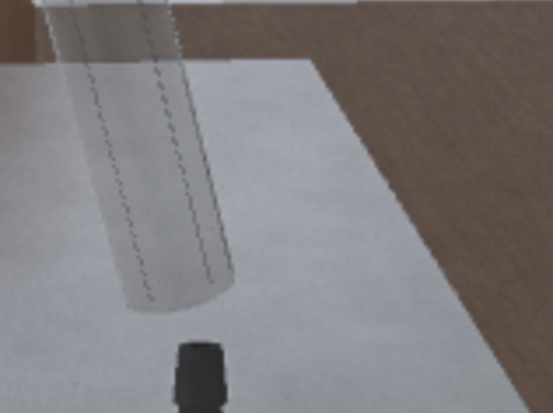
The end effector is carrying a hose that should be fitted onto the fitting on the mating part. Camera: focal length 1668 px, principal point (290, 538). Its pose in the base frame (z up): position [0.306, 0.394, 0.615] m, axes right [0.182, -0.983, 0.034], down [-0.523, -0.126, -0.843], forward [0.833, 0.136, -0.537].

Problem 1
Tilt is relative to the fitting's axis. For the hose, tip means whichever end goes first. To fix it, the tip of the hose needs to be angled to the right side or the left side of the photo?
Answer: It needs to be angled to the left side.
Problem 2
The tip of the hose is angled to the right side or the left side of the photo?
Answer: It is angled to the right side.
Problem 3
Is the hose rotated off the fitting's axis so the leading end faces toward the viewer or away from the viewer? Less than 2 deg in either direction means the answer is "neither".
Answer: away
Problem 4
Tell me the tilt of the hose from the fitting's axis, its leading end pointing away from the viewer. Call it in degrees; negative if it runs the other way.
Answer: 11
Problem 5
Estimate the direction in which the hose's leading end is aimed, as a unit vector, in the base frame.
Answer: [-0.03, -0.25, -0.97]
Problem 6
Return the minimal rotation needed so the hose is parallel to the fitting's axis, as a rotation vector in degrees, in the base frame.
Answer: [11, 13, -4]
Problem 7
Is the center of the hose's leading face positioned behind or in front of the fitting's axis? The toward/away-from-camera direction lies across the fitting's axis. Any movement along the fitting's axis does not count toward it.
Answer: in front
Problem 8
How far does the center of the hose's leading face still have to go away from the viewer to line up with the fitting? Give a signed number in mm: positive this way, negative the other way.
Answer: 5.7
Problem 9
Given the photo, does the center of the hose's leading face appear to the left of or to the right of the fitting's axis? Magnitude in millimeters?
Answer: 1.9 mm left
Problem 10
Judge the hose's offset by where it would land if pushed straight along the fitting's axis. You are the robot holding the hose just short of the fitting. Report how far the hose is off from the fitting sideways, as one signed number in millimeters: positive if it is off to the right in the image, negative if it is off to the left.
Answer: -1.9 mm
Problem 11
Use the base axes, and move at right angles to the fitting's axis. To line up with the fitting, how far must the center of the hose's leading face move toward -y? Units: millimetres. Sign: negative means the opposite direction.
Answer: 0.6
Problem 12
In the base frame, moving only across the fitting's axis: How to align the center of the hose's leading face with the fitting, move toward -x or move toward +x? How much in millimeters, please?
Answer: 5.8 mm +x
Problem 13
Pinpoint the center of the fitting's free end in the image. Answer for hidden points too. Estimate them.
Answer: (200, 345)
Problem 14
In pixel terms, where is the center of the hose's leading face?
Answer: (181, 292)
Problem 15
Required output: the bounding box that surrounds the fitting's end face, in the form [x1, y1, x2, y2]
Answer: [178, 341, 222, 349]
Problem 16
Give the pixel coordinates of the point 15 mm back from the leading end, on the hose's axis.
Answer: (141, 140)
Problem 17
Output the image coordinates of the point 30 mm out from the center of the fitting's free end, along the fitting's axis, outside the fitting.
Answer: (201, 33)
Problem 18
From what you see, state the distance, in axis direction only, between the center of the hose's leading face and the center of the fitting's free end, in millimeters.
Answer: 6.2
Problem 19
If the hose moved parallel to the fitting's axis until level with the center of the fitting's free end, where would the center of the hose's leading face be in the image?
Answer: (181, 355)
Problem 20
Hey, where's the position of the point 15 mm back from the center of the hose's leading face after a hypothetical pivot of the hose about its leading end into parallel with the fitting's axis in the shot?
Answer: (180, 131)
